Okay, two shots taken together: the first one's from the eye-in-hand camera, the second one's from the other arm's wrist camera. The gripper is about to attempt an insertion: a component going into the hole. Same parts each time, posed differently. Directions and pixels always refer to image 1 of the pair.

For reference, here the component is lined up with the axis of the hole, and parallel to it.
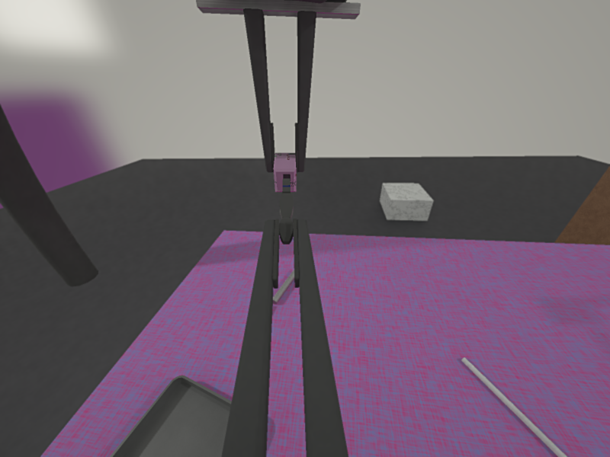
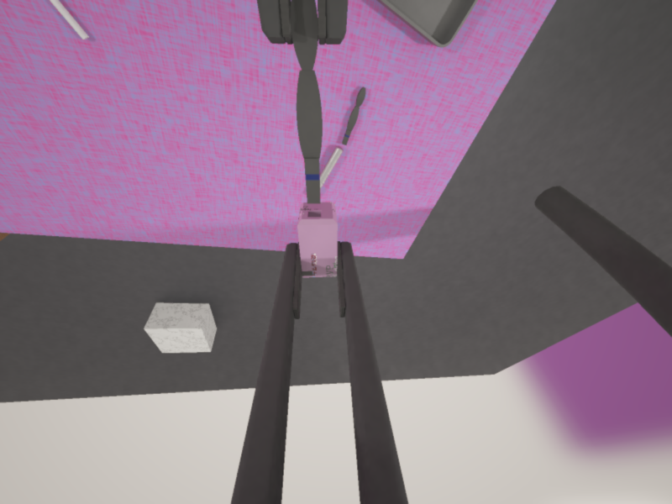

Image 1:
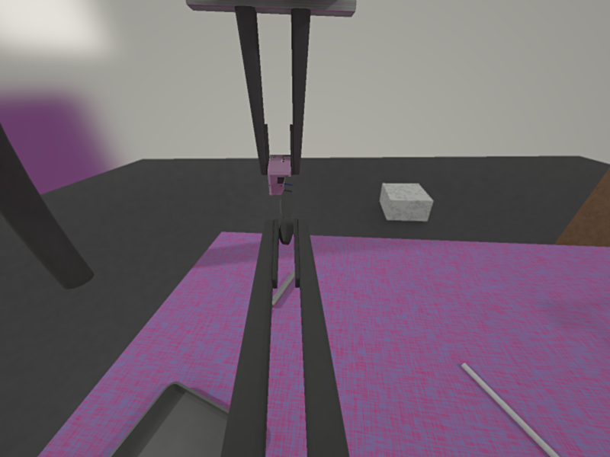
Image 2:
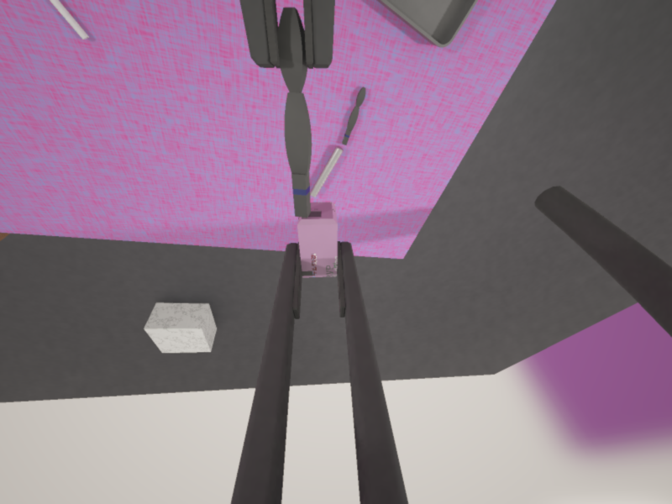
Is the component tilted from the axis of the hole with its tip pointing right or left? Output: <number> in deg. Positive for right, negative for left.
1

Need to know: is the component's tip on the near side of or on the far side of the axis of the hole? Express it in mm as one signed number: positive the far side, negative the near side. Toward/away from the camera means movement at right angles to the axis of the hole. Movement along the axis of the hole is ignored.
-1.5

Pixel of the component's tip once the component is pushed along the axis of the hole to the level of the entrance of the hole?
[287, 179]

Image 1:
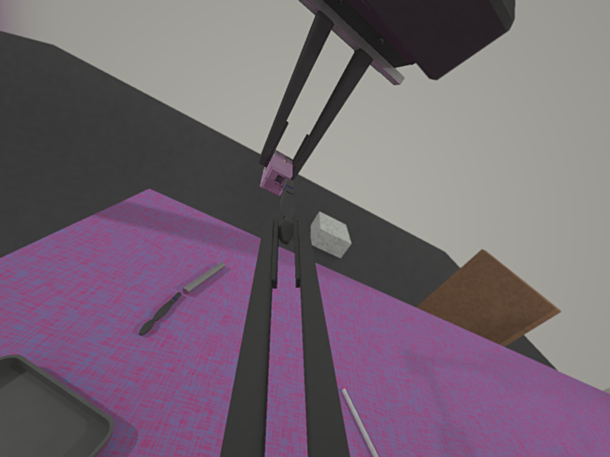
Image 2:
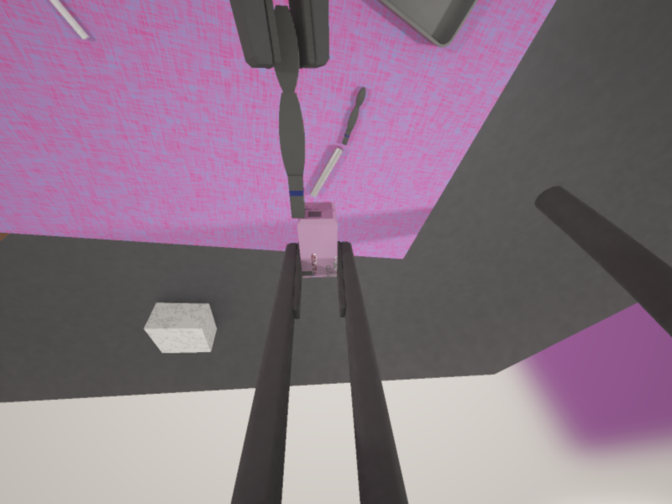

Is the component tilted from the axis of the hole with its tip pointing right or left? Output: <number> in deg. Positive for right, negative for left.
1

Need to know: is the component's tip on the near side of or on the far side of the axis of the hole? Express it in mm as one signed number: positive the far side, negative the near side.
1.7

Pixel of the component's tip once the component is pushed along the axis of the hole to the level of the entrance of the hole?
[288, 182]

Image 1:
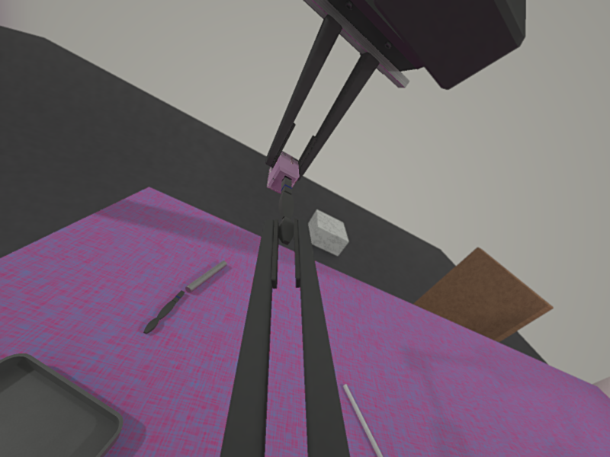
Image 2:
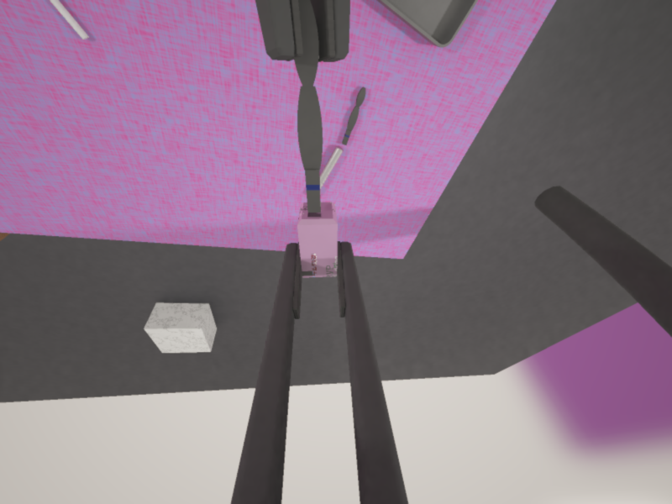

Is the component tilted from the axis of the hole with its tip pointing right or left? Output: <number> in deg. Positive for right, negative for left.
0

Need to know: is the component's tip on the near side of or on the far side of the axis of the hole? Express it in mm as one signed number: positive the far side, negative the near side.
0.0

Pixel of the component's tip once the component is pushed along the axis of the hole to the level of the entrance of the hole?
[286, 180]

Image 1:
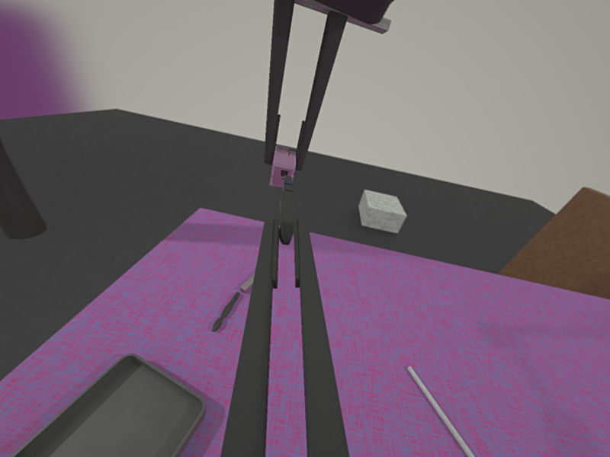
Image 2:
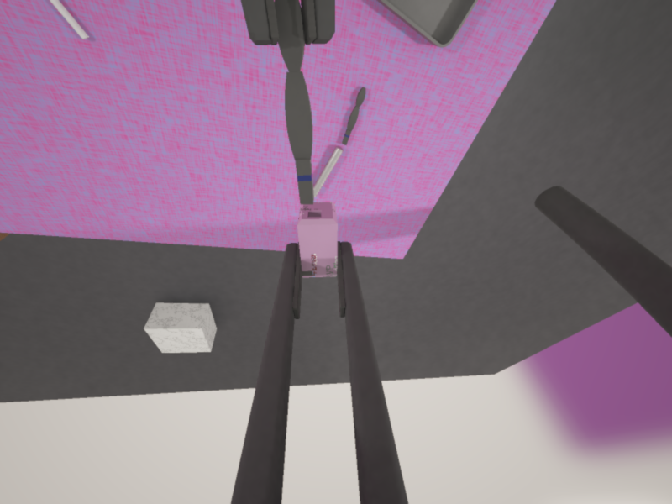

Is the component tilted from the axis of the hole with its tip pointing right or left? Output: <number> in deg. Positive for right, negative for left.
-1

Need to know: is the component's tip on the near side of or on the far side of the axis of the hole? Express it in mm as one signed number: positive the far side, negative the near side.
0.3

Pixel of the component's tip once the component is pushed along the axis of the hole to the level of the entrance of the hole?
[288, 174]
